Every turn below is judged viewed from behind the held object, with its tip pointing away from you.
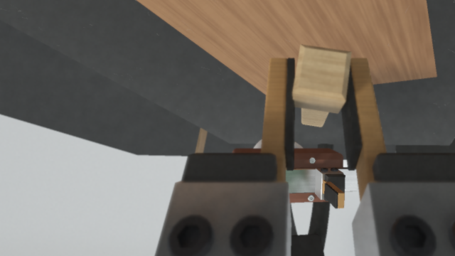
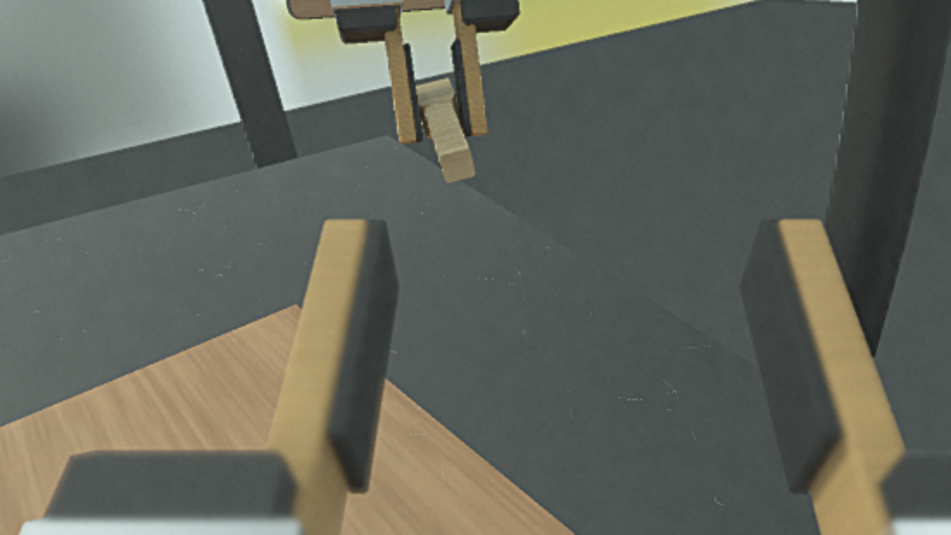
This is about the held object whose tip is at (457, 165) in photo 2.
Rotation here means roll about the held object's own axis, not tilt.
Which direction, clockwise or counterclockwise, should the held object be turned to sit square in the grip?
counterclockwise

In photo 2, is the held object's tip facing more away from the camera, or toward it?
toward
